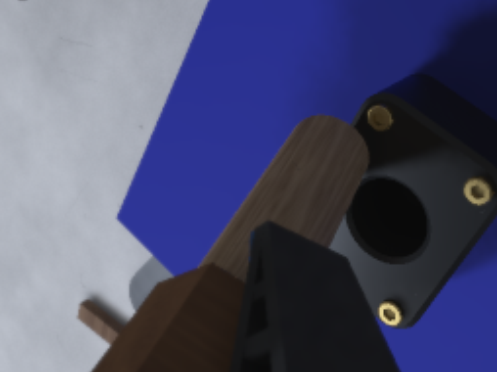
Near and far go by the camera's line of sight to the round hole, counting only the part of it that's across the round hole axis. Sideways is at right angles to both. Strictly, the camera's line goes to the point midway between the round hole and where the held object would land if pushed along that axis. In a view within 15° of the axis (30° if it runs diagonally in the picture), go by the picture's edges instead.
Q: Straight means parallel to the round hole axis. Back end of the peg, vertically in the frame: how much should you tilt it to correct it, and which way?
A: 17°, up
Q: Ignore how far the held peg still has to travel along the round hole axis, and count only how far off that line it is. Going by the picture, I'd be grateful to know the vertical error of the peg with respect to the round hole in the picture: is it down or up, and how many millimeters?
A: Up, 18.8 mm
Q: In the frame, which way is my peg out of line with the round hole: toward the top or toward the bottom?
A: top
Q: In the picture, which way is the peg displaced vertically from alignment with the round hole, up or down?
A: Up
